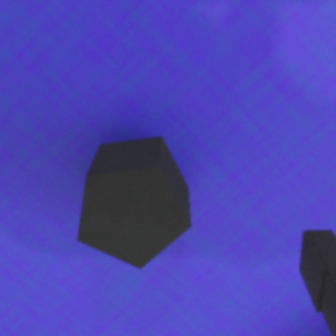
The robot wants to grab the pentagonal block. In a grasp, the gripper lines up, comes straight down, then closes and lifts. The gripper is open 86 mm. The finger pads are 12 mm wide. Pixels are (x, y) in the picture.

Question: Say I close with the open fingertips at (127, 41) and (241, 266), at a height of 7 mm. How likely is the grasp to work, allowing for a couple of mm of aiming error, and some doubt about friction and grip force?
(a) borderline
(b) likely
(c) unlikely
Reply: a
